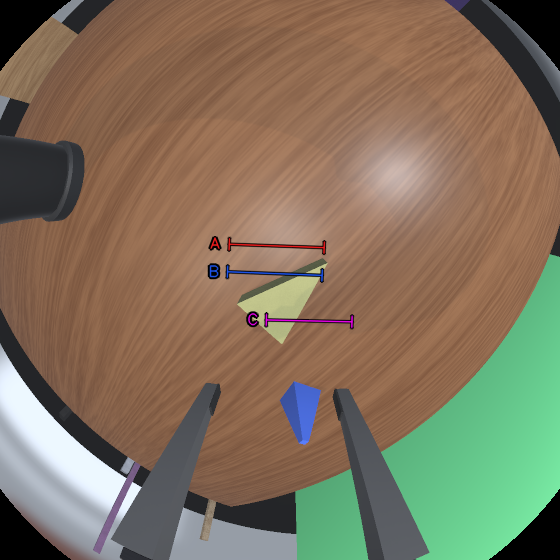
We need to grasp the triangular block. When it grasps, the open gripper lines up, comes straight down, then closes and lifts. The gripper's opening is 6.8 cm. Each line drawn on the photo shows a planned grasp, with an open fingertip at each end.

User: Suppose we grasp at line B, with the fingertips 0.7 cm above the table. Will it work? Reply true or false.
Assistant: true
